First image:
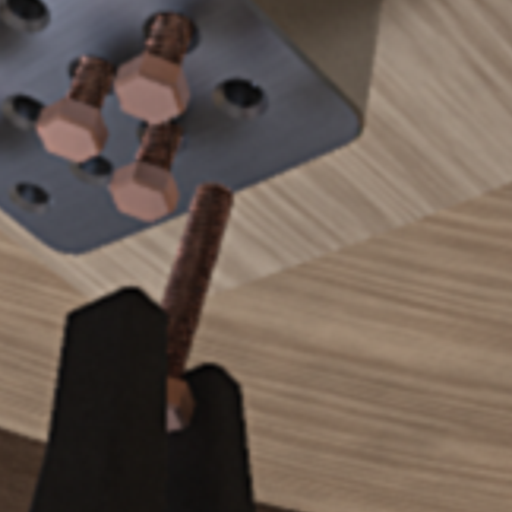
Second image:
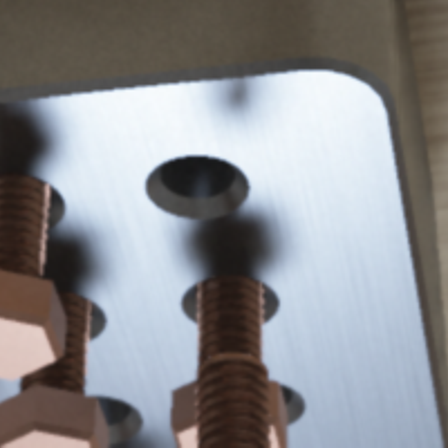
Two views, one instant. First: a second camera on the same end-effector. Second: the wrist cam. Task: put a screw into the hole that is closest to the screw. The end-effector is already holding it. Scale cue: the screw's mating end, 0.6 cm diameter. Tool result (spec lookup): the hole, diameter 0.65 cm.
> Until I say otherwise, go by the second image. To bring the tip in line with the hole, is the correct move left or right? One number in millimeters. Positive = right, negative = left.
-3

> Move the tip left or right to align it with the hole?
Left

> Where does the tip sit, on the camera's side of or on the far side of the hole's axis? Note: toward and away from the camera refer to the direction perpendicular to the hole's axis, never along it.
Far side

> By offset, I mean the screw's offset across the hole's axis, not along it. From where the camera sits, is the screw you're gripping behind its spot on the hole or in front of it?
Behind
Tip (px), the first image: (215, 193)
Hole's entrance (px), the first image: (240, 98)
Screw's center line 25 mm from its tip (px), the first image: (172, 335)
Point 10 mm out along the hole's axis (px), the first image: (227, 146)
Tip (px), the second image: (232, 370)
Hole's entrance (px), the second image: (197, 187)
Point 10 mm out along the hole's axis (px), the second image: (195, 286)
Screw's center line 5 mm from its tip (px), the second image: (233, 427)
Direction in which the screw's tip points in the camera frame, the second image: [-0.02, -0.71, 0.70]
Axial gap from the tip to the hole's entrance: 16 mm
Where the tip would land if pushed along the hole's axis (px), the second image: (232, 206)
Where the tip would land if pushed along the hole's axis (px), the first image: (236, 115)
